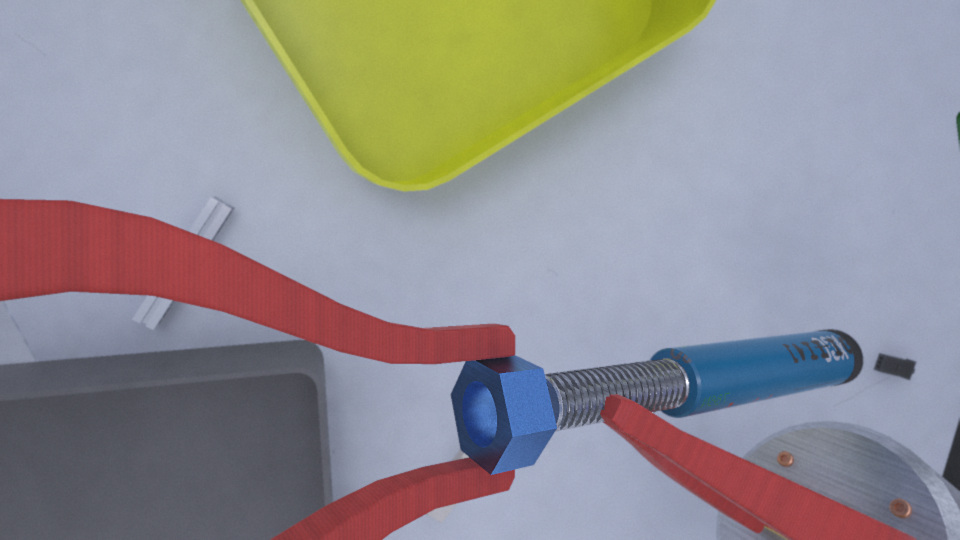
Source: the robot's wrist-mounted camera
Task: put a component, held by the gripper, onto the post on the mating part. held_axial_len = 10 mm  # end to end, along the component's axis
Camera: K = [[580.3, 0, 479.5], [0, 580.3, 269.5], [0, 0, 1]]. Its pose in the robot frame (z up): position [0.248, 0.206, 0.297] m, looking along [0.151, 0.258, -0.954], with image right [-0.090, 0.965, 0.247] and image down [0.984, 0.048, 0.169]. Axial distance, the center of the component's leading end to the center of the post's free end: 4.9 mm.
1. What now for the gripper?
It's lined up and straight, so slide it straight on.

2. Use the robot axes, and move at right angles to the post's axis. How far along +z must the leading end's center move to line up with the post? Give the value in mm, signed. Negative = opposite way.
0.0

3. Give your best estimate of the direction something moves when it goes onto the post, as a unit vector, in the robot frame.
[0.00, 0.95, -0.30]

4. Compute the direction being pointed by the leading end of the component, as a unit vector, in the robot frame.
[0.00, 0.95, -0.30]

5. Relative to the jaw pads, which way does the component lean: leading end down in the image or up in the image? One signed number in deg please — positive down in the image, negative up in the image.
0
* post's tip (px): (542, 403)
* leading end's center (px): (522, 406)
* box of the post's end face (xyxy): [525, 375, 560, 432]
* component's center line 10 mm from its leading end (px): (479, 413)
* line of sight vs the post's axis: 53 degrees
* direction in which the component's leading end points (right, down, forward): [0.85, 0.00, 0.53]
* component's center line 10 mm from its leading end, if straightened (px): (479, 413)
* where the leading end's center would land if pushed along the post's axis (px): (542, 403)
